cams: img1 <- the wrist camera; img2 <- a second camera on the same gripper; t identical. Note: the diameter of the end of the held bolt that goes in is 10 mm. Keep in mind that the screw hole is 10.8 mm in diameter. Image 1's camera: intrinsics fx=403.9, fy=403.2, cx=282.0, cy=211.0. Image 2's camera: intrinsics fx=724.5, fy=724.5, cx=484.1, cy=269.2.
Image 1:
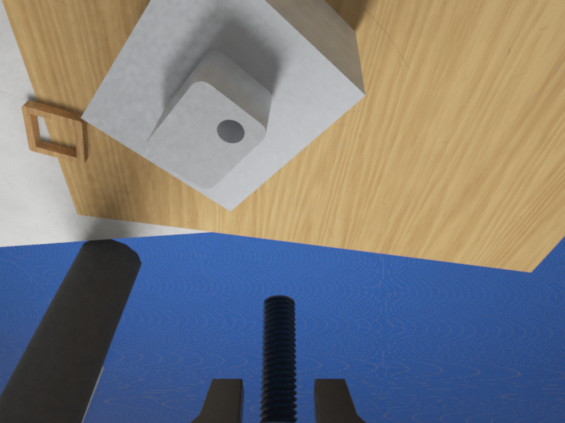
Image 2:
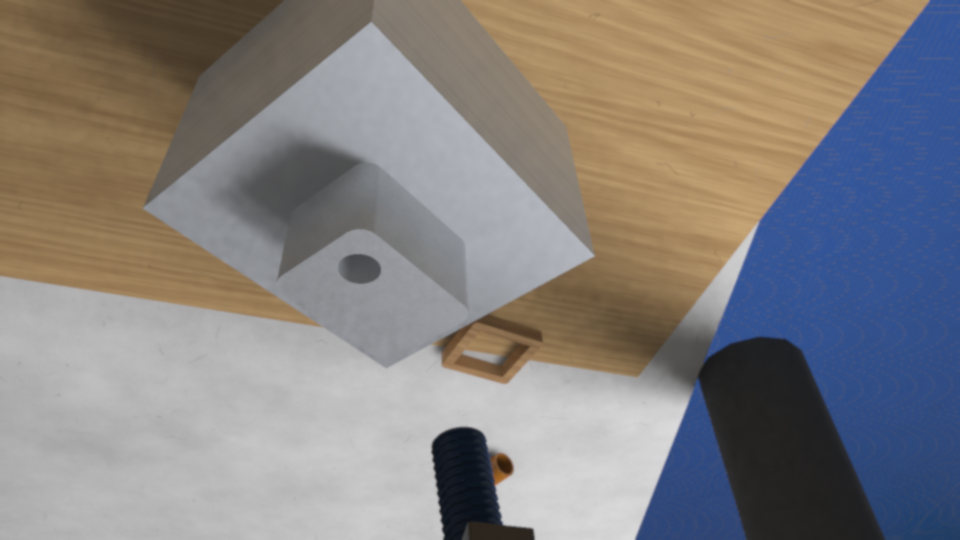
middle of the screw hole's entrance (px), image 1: (230, 131)
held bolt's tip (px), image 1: (279, 301)
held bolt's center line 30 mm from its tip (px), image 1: (278, 406)
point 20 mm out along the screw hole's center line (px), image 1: (221, 163)
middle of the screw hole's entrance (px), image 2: (359, 269)
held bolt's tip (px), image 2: (458, 442)
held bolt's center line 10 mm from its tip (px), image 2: (467, 493)
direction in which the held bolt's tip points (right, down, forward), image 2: [-0.17, -0.67, 0.72]
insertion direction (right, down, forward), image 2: [-0.05, -0.71, 0.70]
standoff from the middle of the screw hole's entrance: 61.9 mm
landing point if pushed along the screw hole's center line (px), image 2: (452, 209)
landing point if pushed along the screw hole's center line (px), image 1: (290, 174)
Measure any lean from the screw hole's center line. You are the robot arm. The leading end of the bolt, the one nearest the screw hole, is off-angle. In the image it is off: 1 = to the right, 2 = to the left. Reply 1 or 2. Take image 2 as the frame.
2
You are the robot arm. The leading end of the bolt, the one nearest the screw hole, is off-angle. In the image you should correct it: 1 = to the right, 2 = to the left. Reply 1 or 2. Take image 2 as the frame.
1
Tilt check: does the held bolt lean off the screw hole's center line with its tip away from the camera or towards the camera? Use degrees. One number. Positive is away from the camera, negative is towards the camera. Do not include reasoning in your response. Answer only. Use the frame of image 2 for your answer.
3
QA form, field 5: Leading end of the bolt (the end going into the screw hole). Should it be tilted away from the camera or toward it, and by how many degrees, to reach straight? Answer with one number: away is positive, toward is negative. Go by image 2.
-3°
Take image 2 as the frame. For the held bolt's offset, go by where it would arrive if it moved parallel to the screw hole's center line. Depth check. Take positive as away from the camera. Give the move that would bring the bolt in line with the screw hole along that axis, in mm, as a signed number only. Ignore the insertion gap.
+21.4
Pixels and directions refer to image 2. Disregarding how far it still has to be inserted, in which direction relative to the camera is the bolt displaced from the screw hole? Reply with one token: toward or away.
toward
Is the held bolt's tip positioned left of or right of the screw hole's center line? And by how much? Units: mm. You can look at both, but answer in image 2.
right, 21.7 mm
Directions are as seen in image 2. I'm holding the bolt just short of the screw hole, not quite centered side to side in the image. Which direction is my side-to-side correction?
Leftward.
